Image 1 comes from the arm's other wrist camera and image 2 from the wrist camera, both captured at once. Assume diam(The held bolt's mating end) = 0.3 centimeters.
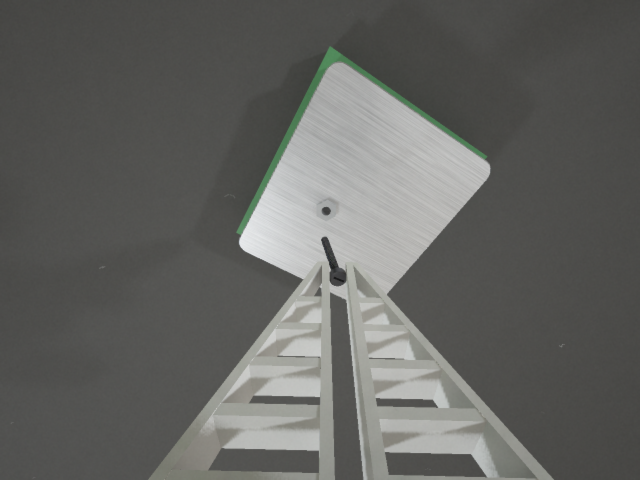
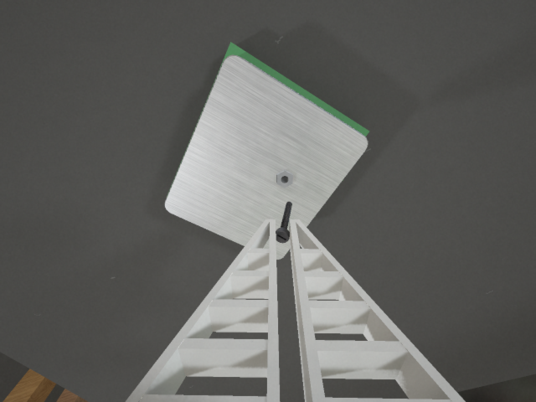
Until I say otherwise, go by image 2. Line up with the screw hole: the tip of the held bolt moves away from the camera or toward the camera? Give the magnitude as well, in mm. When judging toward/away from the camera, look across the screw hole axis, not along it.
0 mm
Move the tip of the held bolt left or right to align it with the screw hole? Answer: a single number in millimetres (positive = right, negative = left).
-1
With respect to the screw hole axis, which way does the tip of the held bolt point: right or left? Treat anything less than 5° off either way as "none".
right
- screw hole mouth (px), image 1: [326, 211]
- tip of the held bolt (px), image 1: [324, 239]
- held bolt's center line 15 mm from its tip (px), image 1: [331, 259]
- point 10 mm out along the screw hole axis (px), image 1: [326, 219]
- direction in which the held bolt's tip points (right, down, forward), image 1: [-0.15, -0.46, 0.87]
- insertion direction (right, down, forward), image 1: [0.01, -0.47, 0.88]
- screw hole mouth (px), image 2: [284, 179]
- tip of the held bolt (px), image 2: [289, 203]
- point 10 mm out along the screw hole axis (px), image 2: [285, 186]
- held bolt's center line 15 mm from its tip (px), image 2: [285, 220]
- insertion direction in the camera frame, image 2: [0.01, -0.47, 0.88]
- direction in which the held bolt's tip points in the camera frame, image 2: [0.18, -0.46, 0.87]
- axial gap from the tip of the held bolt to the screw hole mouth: 30 mm
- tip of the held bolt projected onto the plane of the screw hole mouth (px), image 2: [286, 179]
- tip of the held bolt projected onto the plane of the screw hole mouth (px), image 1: [324, 211]
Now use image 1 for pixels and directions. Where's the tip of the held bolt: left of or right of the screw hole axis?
left
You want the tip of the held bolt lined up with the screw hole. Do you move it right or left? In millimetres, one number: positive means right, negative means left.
1
